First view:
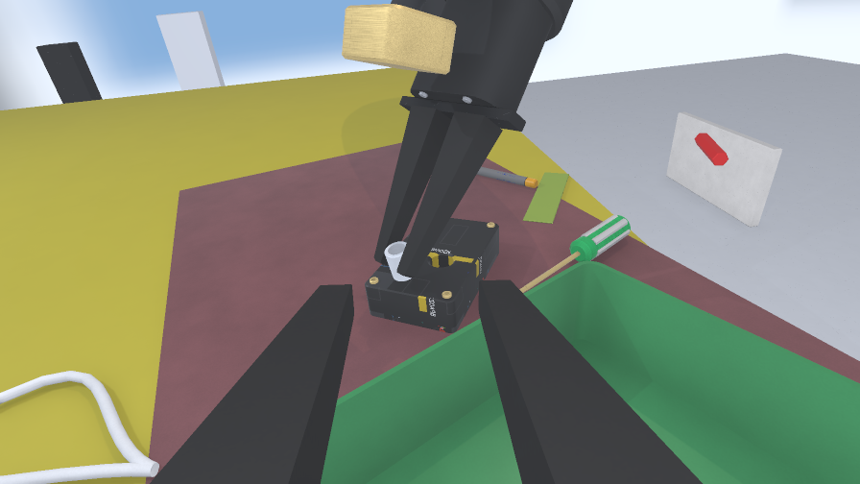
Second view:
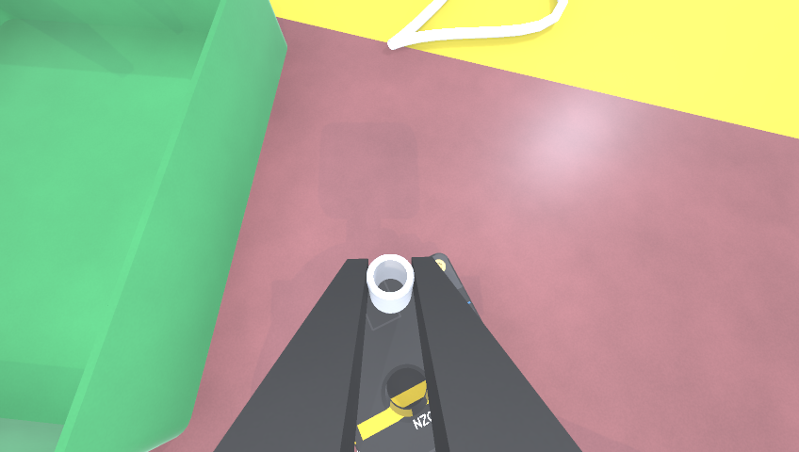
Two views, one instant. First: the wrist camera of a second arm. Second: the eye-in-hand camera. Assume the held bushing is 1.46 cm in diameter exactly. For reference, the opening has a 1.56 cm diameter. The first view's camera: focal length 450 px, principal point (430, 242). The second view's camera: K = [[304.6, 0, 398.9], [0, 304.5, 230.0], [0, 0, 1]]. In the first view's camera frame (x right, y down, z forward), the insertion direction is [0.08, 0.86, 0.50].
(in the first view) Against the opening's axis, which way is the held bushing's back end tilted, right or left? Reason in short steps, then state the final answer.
Leading end at (404, 272)
10 mm back along its center line: (400, 259)
If it were straight, that would be at (403, 258)
The difference has a component of 2.6 px left
At about 1.74 px/mm, that's 2.6 / 1.74 = 1.5 mm
Its back end leans asin(1.5 / 10) = 9° that way, so its leading end points right
So: Left
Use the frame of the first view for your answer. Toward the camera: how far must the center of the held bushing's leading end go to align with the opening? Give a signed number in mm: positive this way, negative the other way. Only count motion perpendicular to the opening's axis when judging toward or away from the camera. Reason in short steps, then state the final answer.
Leading end at (404, 272), opening at (441, 259)
Gap along the axis ≈ 9.3 mm
Pushed straight in, it lands at (406, 285)
Its miss has a component of 22.3 px toward the camera
Scale that way ≈ 0.89 px/mm
Offset = 22.3 / 0.89 = 25.1 mm
So: -25.1
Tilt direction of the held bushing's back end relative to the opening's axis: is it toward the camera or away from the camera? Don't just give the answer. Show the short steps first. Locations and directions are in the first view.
Leading end at (404, 272)
10 mm back along its center line: (400, 259)
If it were straight, that would be at (403, 258)
The difference has a component of 0.9 px toward the camera
At about 0.92 px/mm, that's 0.9 / 0.92 = 1.0 mm
Its back end leans asin(1.0 / 10) = 6° that way, so its leading end points away from the camera
So: Toward
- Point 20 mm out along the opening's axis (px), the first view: (439, 232)
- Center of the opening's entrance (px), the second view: (407, 392)
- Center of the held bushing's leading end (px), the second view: (390, 292)
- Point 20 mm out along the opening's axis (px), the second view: (409, 407)
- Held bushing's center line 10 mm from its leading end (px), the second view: (390, 283)
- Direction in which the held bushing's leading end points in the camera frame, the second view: [-0.02, 0.46, 0.89]
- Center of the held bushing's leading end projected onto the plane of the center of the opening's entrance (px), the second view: (391, 295)
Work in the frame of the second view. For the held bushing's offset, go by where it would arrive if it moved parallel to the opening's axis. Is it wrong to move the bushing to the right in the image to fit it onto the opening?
No
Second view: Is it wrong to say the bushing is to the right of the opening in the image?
Yes
